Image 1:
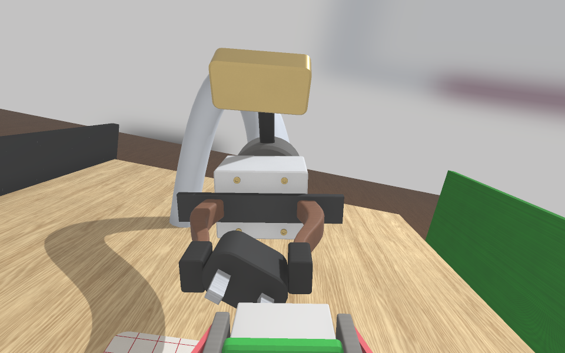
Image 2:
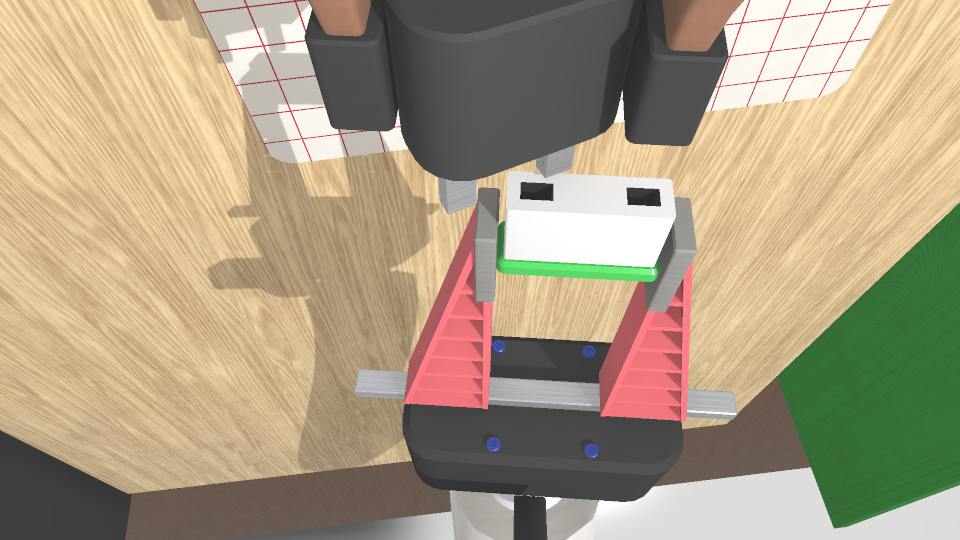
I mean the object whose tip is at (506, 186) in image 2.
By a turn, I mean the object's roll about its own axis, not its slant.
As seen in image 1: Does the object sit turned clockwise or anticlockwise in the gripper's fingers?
Clockwise

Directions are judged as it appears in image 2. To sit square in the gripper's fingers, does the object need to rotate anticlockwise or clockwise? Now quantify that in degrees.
Clockwise, 30 degrees
